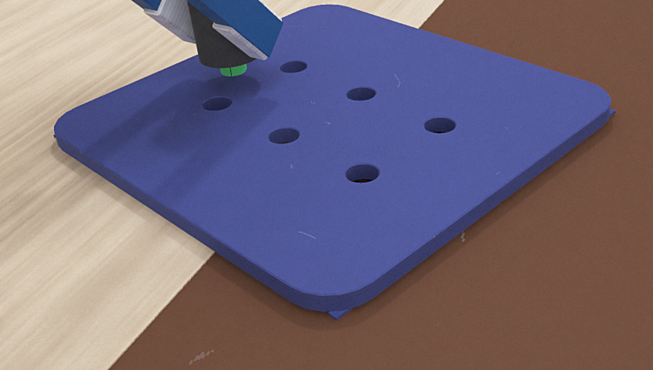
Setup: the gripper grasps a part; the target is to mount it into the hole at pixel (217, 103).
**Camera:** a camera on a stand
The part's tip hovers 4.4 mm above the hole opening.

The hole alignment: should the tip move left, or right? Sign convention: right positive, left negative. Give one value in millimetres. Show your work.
Tip at (233, 70), hole at (217, 103)
Gap along the axis ≈ 4.4 mm
Pushed straight in, it lands at (235, 81)
Its miss has a component of 21.5 px right
Scale that way ≈ 2.74 px/mm
Offset = 21.5 / 2.74 = 7.8 mm
Answer: -7.8

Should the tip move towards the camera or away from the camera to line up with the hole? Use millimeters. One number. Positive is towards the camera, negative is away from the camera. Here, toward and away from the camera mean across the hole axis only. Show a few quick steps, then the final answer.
Tip at (233, 70), hole at (217, 103)
Gap along the axis ≈ 4.4 mm
Pushed straight in, it lands at (235, 81)
Its miss has a component of 19.0 px away from the camera
Scale that way ≈ 1.23 px/mm
Offset = 19.0 / 1.23 = 15.4 mm
Answer: 15.4
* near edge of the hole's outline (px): (218, 109)
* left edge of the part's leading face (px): (221, 72)
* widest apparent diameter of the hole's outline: 29 px
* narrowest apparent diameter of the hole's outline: 13 px
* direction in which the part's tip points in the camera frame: [0.10, 0.84, 0.54]
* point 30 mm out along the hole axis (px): (204, 25)
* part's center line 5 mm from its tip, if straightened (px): (232, 58)
